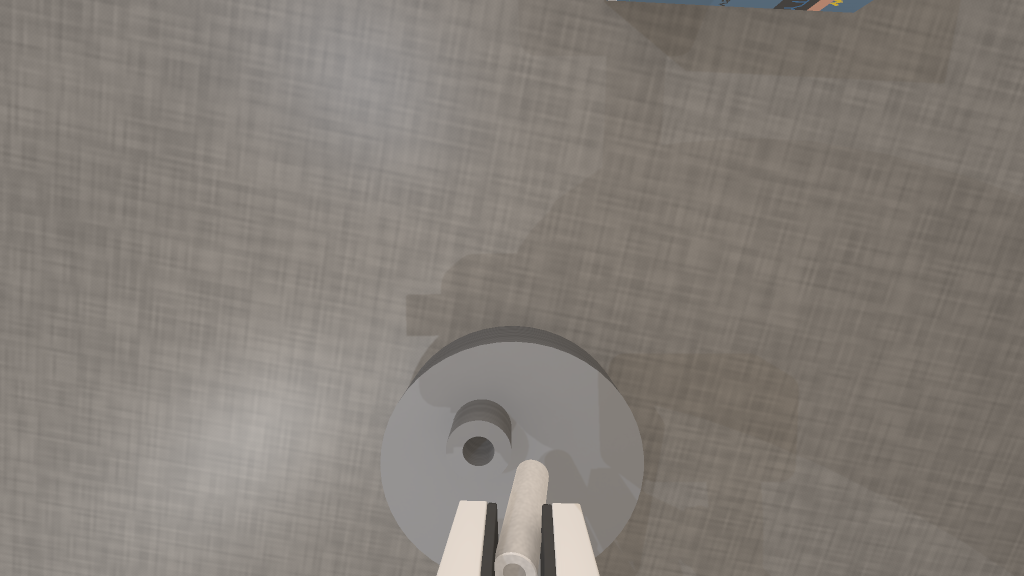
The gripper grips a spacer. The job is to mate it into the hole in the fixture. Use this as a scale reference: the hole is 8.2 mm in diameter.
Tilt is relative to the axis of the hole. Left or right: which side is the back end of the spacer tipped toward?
Left
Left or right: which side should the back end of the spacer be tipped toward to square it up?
Right
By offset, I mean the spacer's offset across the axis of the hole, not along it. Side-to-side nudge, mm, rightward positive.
-13.2 mm
